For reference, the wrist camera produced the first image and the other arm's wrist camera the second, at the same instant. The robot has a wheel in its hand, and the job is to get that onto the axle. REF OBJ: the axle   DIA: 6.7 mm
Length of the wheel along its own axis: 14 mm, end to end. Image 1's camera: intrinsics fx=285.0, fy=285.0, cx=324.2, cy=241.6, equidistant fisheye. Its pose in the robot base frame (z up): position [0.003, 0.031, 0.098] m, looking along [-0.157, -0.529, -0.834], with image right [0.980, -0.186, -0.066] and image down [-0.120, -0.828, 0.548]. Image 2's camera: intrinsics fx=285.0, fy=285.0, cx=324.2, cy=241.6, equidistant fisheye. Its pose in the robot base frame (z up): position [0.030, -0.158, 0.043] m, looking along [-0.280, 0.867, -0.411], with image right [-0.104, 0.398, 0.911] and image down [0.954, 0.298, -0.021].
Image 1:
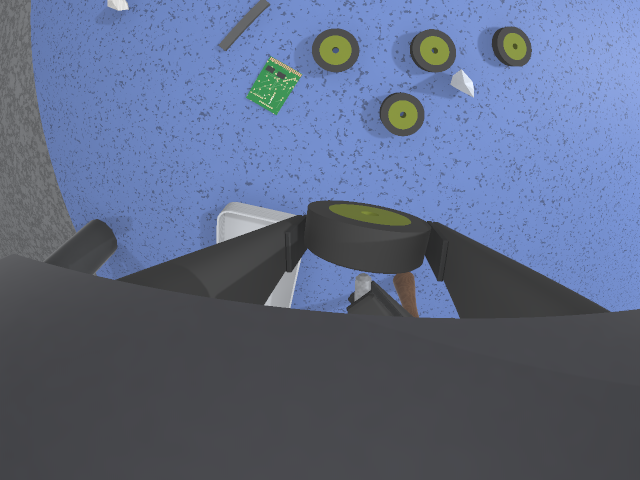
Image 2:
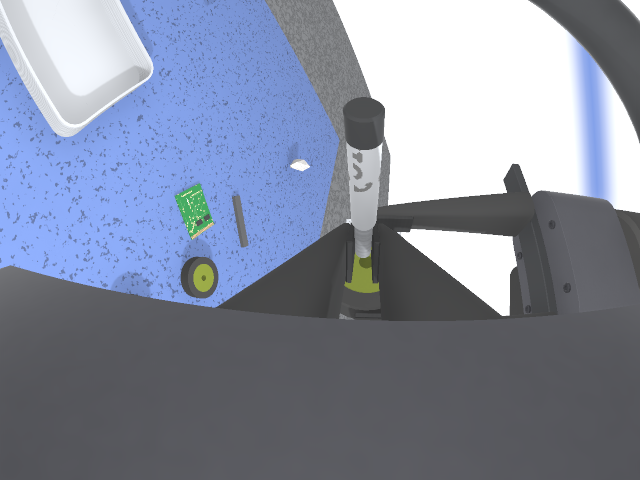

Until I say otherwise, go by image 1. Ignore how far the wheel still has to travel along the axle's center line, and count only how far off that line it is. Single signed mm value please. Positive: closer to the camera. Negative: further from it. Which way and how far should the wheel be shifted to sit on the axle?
-1.7
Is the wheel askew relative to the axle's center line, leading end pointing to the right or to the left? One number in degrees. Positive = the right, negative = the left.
-8
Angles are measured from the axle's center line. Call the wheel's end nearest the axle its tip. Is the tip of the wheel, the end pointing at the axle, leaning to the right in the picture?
No
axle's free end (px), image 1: (363, 274)
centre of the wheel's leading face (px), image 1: (363, 249)
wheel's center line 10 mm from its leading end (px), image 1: (368, 224)
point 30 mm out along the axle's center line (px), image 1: (366, 202)
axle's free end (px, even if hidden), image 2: (362, 252)
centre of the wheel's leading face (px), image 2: (366, 261)
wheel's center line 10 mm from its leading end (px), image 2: (365, 271)
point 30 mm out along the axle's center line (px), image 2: (362, 275)
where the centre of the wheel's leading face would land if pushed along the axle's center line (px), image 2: (367, 251)
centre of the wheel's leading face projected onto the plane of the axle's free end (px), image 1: (362, 276)
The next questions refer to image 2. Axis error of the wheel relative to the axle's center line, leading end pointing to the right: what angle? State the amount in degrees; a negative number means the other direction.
1
